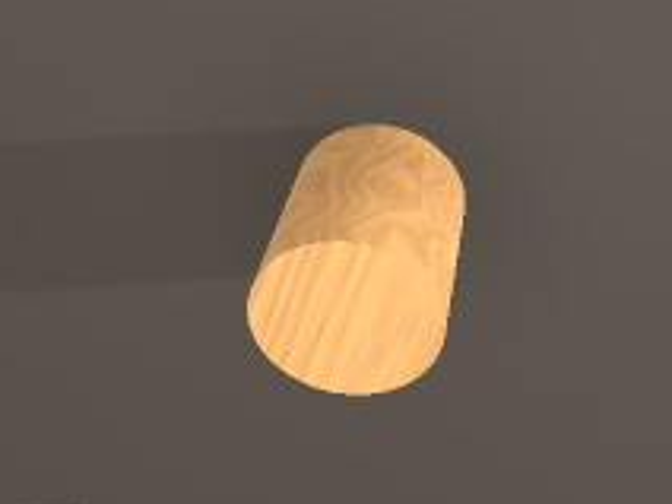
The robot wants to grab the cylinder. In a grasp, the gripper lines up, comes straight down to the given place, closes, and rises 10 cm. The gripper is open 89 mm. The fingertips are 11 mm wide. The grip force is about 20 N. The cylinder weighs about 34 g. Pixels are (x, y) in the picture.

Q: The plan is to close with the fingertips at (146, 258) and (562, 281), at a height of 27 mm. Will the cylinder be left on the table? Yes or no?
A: No
